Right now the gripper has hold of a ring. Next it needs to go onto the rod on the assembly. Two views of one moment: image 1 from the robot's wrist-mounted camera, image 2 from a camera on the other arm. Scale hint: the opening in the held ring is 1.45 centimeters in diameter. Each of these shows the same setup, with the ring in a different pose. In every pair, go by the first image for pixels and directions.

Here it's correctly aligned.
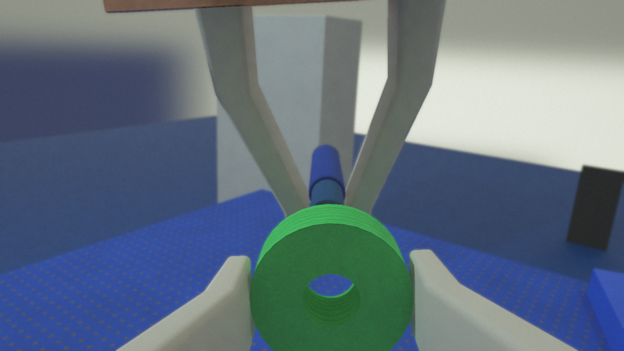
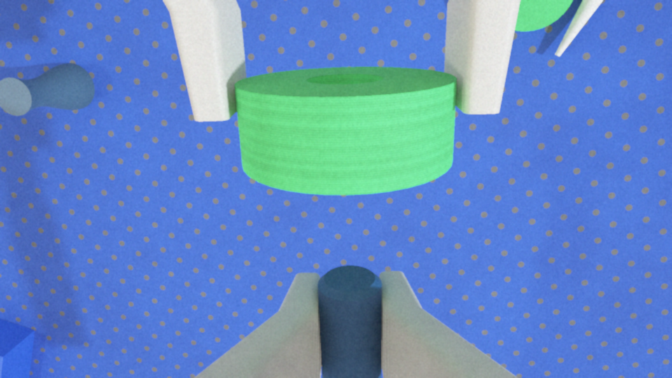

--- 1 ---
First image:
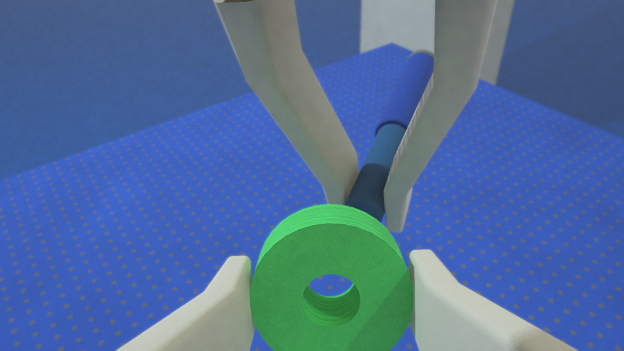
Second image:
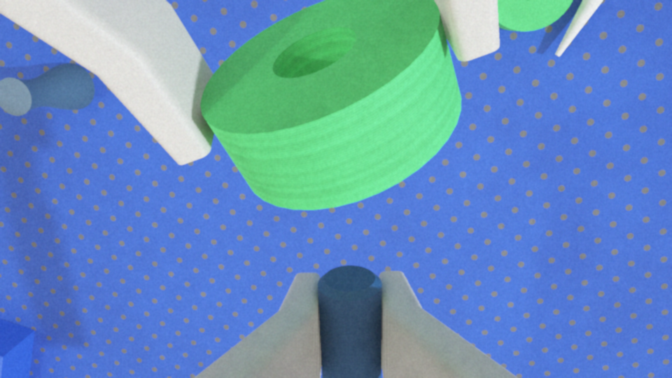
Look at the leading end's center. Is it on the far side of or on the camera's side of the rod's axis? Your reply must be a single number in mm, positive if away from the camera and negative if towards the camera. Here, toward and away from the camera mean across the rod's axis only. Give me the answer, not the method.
-6

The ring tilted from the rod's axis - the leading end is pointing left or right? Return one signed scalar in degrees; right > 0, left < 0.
-11
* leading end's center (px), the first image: [330, 273]
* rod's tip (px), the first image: [362, 215]
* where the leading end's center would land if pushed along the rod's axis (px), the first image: [360, 199]
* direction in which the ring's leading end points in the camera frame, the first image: [0.02, -0.23, 0.97]

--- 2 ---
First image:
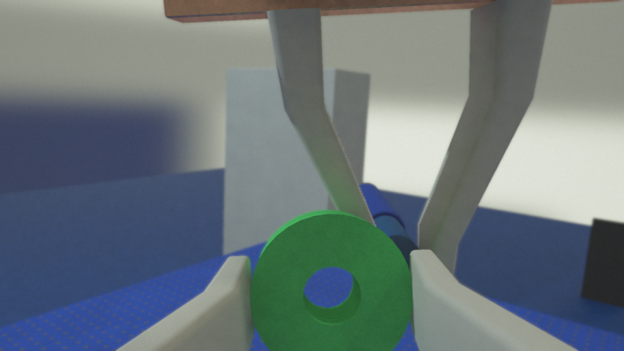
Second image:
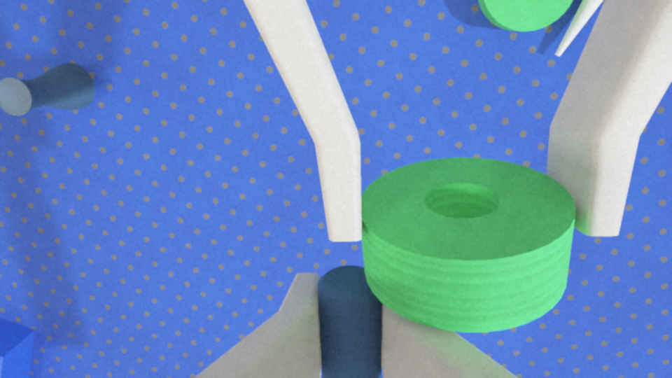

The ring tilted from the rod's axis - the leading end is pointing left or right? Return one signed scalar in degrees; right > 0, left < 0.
-6
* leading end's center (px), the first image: [327, 281]
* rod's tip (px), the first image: [409, 278]
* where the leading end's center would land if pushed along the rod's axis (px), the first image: [327, 278]
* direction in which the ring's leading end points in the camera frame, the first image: [-0.04, 0.01, 1.00]

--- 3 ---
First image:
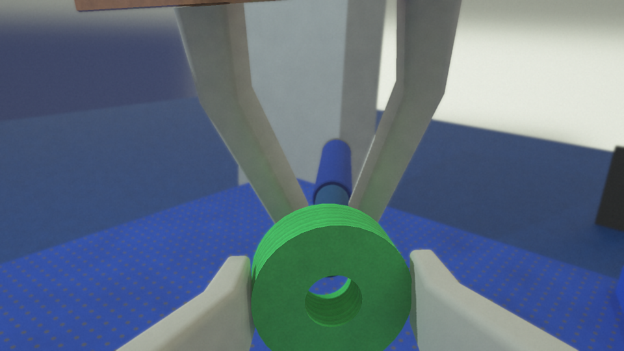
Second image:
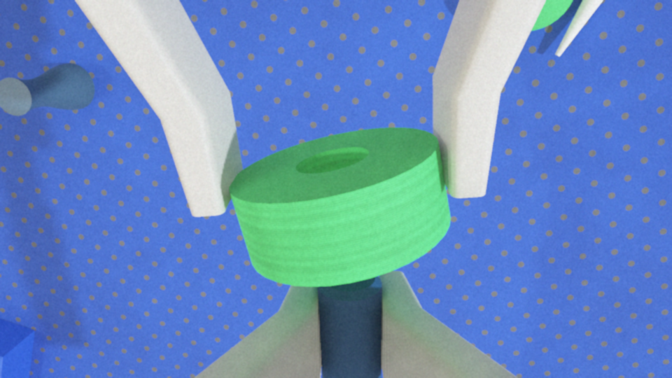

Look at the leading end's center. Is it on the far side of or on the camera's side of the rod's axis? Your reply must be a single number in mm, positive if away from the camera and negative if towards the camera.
-2

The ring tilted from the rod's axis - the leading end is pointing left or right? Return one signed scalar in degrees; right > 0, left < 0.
-11
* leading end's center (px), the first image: [324, 271]
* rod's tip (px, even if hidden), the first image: [327, 259]
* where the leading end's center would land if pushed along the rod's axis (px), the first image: [326, 252]
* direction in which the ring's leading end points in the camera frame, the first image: [-0.12, -0.27, 0.95]

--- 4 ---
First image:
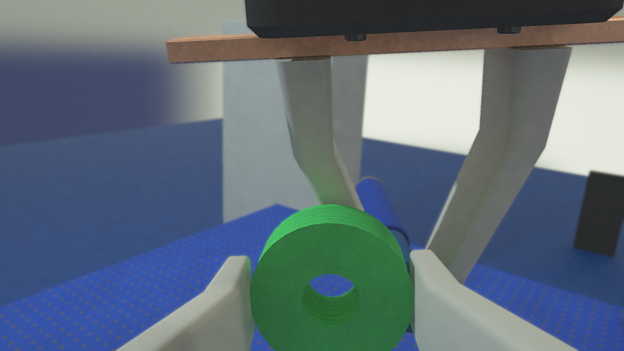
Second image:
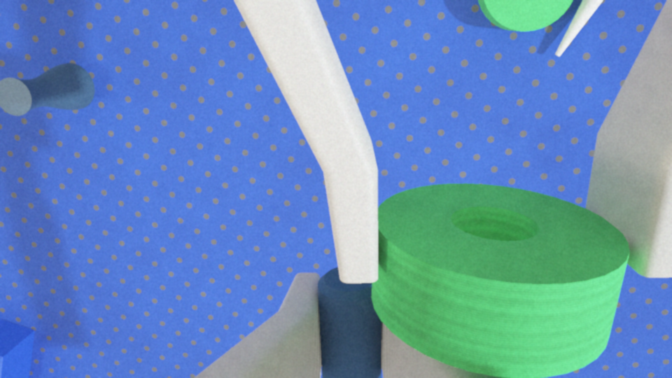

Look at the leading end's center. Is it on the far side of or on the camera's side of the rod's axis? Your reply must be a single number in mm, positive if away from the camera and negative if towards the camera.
-20

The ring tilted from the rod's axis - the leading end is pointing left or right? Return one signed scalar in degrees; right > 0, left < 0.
3
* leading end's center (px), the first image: [332, 273]
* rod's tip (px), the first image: [415, 314]
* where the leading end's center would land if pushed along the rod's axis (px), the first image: [331, 267]
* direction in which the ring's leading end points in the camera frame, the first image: [0.07, -0.23, 0.97]
